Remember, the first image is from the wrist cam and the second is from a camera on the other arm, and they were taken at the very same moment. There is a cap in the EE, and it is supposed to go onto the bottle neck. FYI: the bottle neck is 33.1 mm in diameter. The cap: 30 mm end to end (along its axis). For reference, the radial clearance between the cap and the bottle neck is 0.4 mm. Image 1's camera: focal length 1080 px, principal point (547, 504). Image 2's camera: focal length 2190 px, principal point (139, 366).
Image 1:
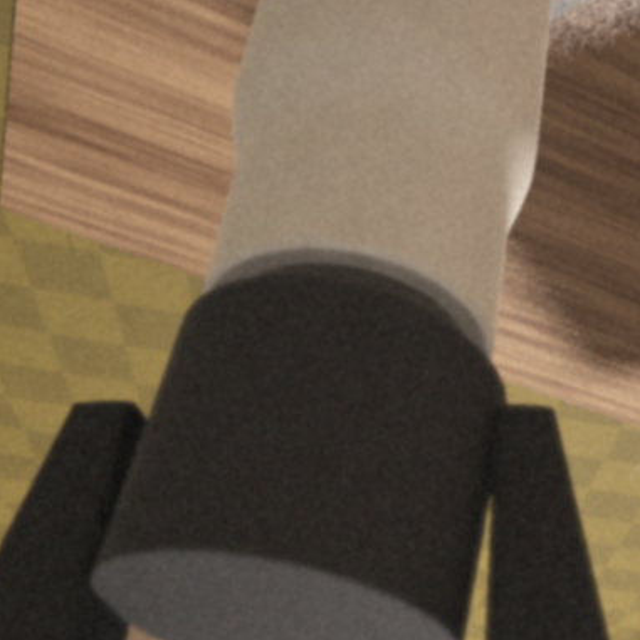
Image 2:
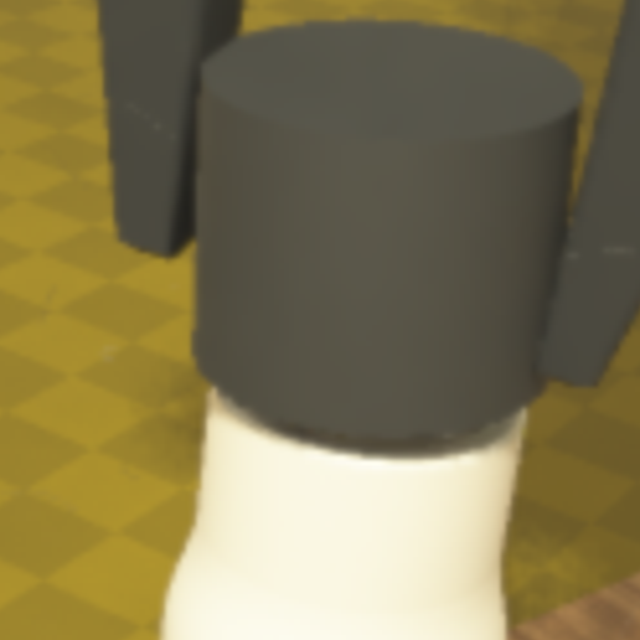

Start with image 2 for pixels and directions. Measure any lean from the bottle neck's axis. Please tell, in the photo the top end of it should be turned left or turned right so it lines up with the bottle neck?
right
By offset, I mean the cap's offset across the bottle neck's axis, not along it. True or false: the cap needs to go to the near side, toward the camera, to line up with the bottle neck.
False
